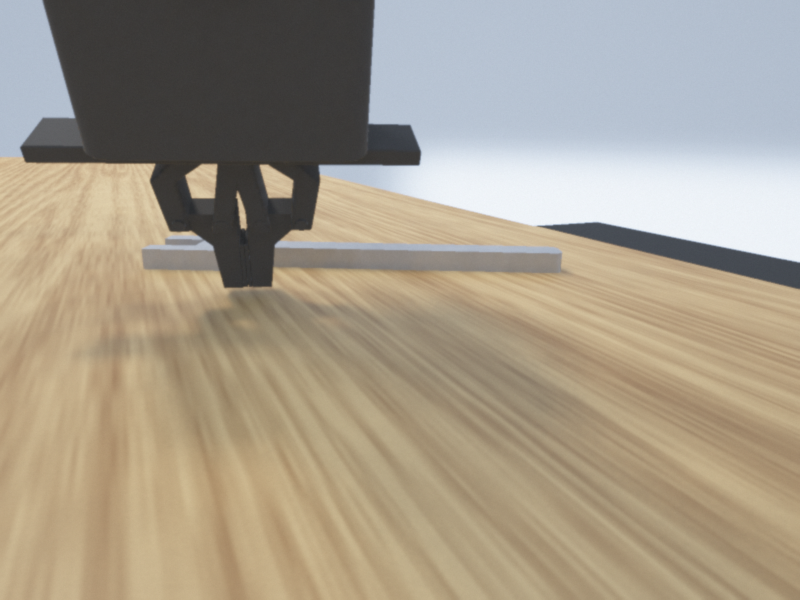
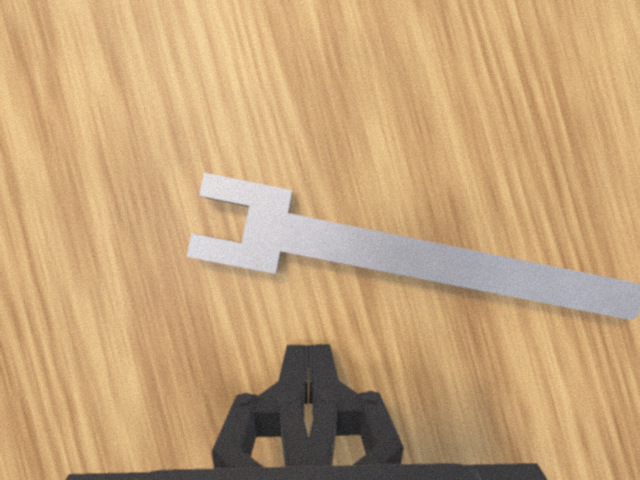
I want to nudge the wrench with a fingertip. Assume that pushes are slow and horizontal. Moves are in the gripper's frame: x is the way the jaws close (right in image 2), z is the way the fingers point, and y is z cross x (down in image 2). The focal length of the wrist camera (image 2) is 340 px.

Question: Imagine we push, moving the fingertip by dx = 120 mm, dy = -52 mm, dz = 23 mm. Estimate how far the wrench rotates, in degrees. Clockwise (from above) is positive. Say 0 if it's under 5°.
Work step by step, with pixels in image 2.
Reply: The push goes from [308, 355] to [575, 225].
In image 2, it goes mostly right.
The center of mass is at [398, 255].
The push's line passes below the center of mass.
Pushing right, below the center of mass, turns it counterclockwise.
Answer: -18

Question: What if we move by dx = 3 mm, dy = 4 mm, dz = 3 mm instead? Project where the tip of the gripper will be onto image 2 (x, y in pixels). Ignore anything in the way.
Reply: [314, 358]
